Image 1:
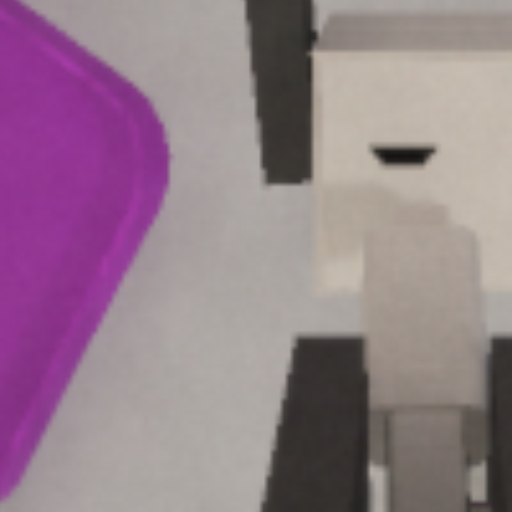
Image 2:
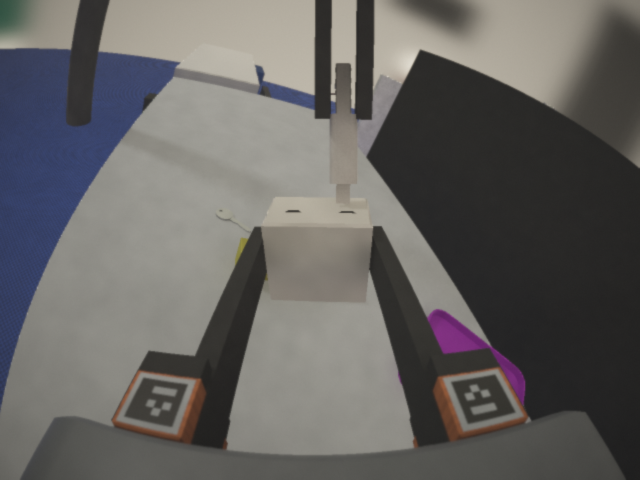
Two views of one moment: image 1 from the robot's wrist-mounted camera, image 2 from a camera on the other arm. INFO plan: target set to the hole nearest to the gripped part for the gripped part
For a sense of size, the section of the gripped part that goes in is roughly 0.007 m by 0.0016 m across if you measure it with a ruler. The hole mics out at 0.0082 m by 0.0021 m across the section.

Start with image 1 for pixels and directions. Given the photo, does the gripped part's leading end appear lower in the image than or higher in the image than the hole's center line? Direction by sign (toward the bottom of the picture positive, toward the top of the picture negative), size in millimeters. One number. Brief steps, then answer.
Tip at [419, 210], hole at [403, 156]
Gap along the axis ≈ 1.4 mm
Pushed straight in, it lands at [419, 207]
Its miss has a component of 51.8 px toward the bottom of the picture
Scale that way ≈ 7.7 px/mm
Offset = 51.8 / 7.7 = 6.7 mm
Answer: 6.7
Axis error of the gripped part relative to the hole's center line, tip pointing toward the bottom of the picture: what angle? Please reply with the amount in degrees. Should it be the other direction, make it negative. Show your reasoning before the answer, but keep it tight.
Tip at [419, 210]
50 mm back along its center line: [427, 469]
If it were straight, that would be at [421, 328]
The difference has a component of 149.9 px toward the bottom of the picture
At about 9.53 px/mm, that's 149.9 / 9.53 = 15.7 mm
Its rear end leans asin(15.7 / 50) = 18° that way, so its tip points toward the top of the picture
Answer: -18
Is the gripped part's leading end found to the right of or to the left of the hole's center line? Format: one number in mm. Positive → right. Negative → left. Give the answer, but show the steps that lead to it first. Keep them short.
Tip at [419, 210], hole at [403, 156]
Gap along the axis ≈ 1.4 mm
Pushed straight in, it lands at [419, 207]
Its miss has a component of 15.6 px right
Scale that way ≈ 7.91 px/mm
Offset = 15.6 / 7.91 = 2.0 mm
Answer: 2.0
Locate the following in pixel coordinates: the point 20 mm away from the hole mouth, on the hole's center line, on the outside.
[402, 190]
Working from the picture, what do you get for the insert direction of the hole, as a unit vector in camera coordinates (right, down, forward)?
[-0.04, -0.37, 0.93]
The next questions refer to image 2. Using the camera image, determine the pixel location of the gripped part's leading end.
[343, 203]
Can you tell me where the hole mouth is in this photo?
[347, 211]
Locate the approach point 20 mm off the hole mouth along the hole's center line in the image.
[348, 173]
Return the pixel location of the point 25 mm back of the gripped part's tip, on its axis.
[343, 154]
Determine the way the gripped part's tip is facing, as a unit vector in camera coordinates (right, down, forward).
[0.00, 0.97, 0.23]
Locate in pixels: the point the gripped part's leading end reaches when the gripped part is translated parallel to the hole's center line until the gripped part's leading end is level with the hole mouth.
[343, 206]
